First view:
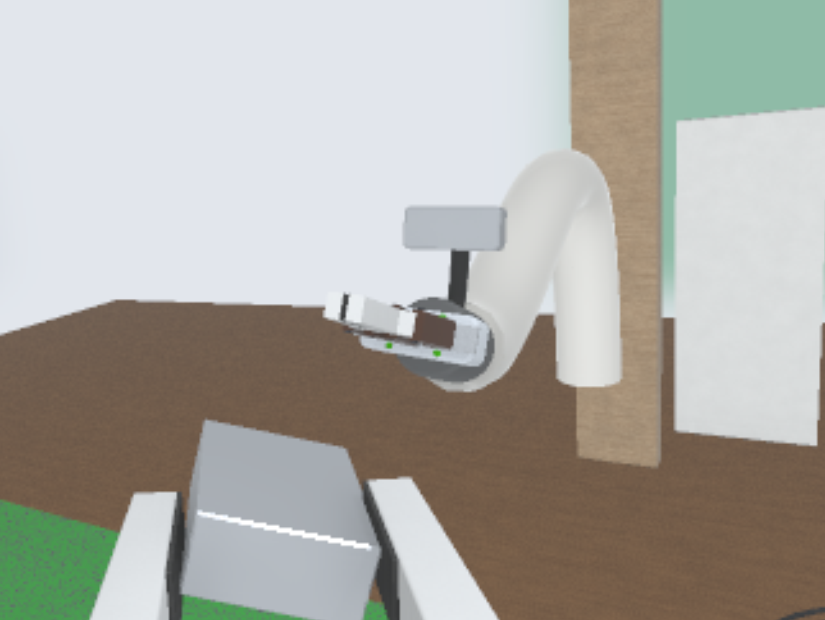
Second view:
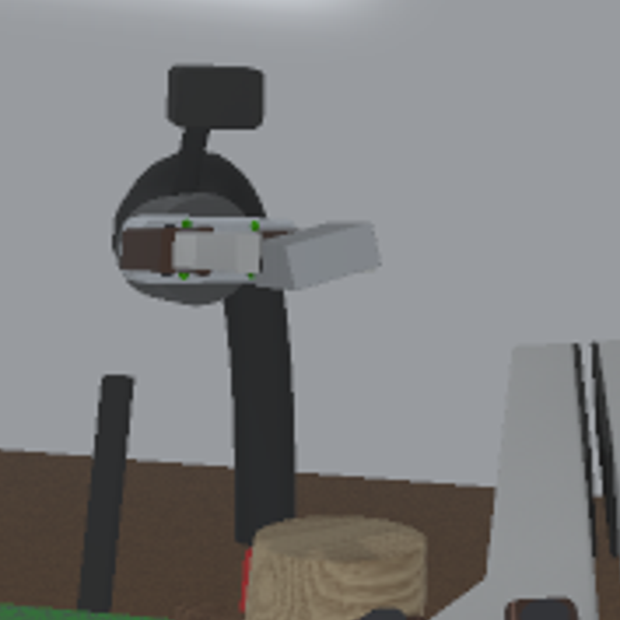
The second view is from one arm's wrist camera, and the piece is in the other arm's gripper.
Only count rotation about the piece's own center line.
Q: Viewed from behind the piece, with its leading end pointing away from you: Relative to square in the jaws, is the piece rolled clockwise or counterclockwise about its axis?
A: Clockwise

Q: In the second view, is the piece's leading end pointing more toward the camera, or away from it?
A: Toward
